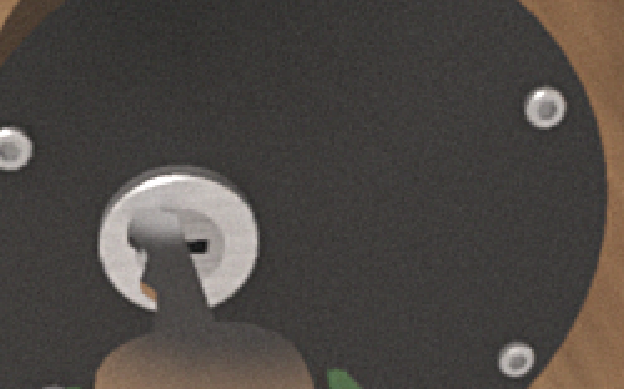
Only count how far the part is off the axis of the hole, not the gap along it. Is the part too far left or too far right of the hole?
left
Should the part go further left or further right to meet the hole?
right
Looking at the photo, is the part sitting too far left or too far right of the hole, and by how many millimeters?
Too far left, 4.7 mm
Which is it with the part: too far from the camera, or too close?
Too close to the camera, 6.6 mm.
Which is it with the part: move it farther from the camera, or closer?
Move it farther from the camera, 6.6 mm.
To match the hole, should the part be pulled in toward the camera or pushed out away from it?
Pushed out
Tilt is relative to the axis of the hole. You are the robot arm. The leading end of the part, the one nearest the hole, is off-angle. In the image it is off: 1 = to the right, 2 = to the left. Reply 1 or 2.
2
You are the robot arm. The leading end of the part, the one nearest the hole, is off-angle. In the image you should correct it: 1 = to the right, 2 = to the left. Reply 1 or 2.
1
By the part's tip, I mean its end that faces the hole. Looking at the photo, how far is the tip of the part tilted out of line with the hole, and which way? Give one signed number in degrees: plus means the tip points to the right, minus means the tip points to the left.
-7°
